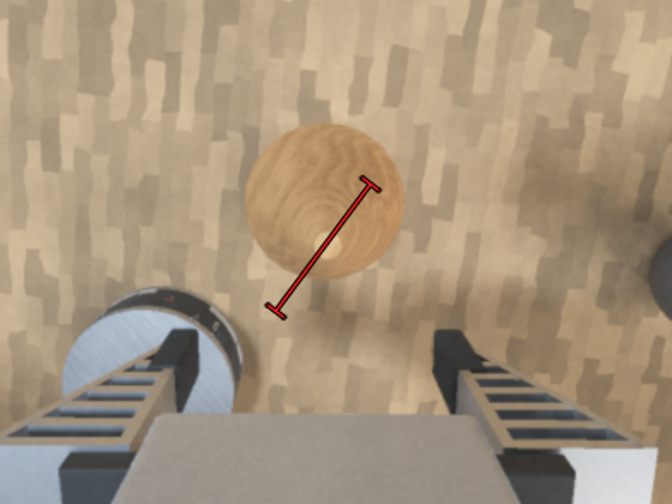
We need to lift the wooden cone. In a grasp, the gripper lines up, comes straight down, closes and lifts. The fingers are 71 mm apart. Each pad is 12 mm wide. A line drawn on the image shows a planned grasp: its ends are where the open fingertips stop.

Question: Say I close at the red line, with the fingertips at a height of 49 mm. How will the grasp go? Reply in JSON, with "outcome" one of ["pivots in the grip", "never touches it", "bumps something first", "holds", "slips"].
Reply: {"outcome": "holds"}
